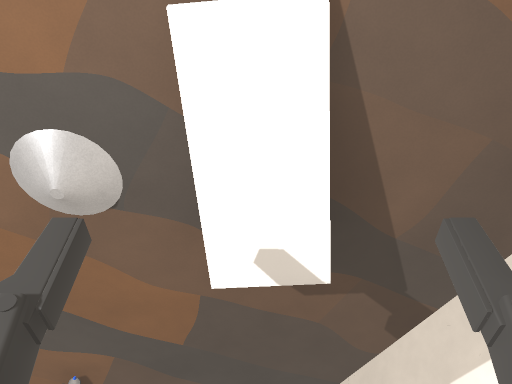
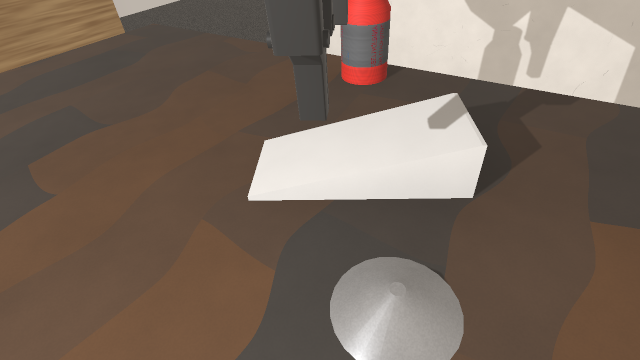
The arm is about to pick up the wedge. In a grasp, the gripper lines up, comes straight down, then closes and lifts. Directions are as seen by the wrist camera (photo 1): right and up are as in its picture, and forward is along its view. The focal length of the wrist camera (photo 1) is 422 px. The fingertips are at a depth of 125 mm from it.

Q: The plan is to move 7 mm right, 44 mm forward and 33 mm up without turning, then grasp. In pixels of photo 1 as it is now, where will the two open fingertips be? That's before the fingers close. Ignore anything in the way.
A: (148, 137) and (407, 137)

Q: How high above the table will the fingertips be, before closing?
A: 11 mm

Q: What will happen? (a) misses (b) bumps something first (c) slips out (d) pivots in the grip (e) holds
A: e
